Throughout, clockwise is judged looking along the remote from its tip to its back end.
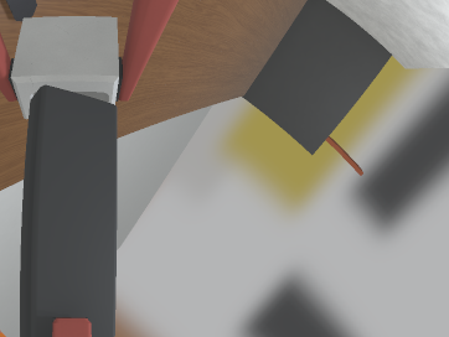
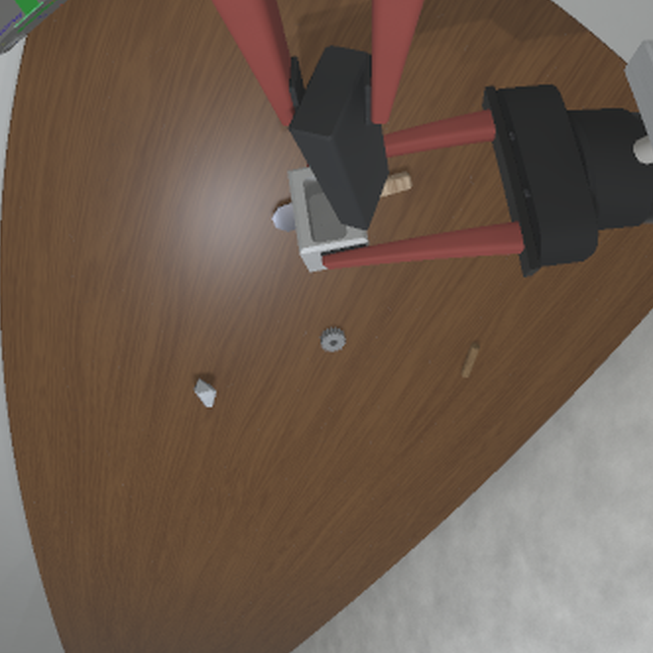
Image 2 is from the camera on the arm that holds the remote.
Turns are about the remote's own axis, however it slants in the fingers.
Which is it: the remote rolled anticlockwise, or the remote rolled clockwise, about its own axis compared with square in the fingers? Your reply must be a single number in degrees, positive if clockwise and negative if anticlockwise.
-18.8
